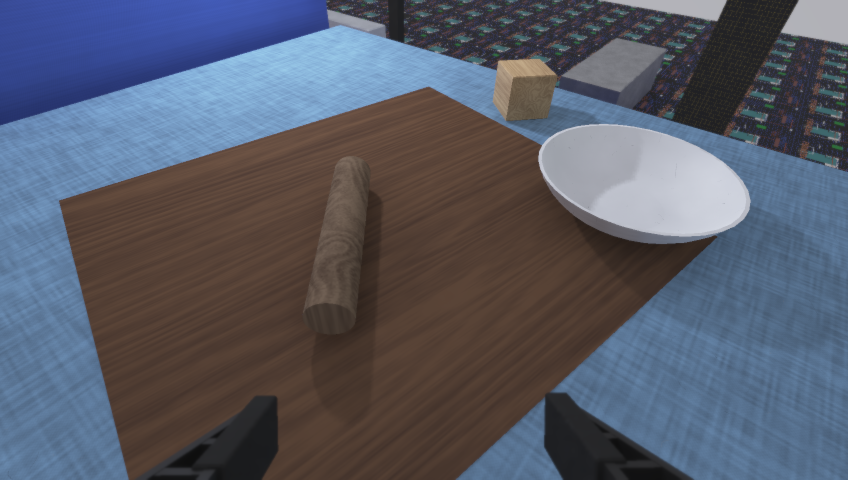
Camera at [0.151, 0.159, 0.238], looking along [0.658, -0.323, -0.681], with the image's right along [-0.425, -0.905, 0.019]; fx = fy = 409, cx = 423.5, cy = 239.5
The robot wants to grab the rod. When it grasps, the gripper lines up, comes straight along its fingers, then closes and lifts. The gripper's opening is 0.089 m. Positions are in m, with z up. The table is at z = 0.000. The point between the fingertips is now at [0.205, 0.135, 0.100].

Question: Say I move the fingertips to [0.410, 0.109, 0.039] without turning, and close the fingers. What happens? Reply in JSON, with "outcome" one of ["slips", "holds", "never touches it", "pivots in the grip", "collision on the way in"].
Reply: {"outcome": "slips"}

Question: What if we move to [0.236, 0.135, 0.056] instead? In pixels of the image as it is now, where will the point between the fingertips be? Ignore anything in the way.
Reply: [385, 402]

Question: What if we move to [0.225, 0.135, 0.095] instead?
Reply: [390, 378]

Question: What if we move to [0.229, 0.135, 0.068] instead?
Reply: [390, 403]

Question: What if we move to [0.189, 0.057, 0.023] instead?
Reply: [568, 451]
